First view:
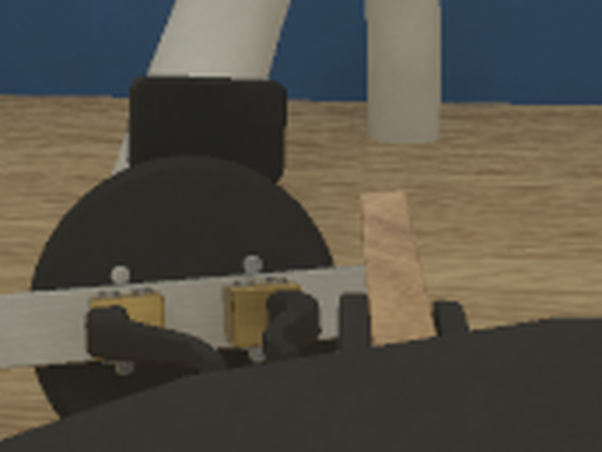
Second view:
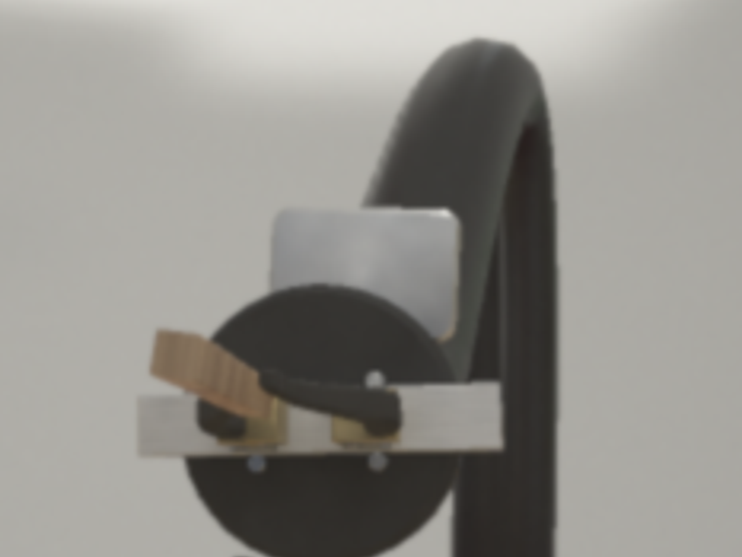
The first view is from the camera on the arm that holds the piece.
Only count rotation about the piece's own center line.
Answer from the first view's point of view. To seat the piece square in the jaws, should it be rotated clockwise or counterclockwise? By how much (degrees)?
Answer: clockwise, 9°

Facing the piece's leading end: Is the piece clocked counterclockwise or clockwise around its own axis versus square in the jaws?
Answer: clockwise
